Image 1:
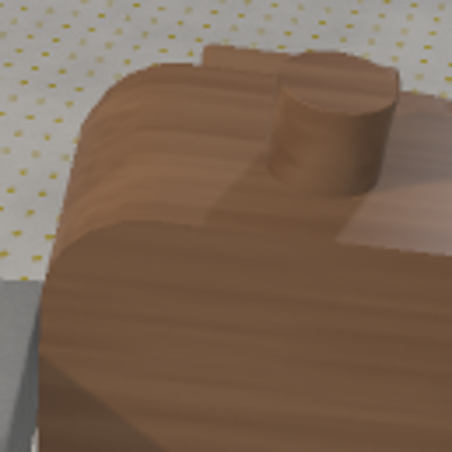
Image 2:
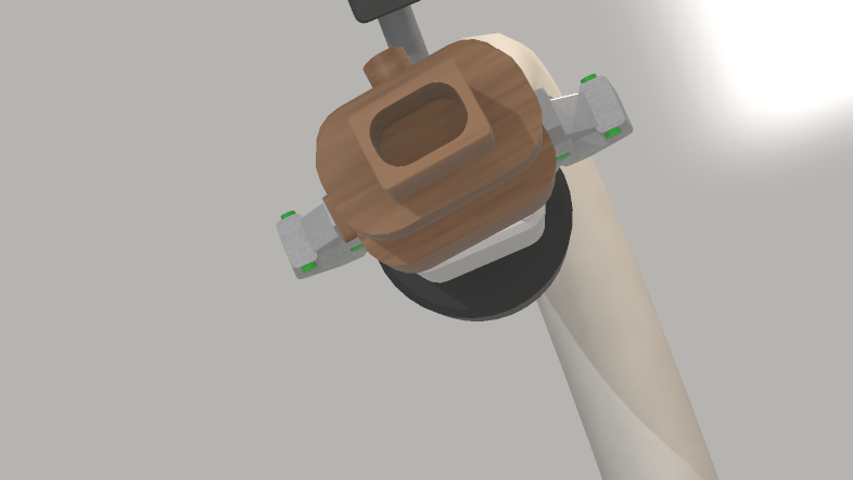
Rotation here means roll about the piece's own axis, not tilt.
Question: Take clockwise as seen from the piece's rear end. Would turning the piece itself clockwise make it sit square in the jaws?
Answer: no

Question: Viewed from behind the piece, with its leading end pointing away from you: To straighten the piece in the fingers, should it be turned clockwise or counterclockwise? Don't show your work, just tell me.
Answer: counterclockwise

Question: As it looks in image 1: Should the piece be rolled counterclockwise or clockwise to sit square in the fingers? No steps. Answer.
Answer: counterclockwise
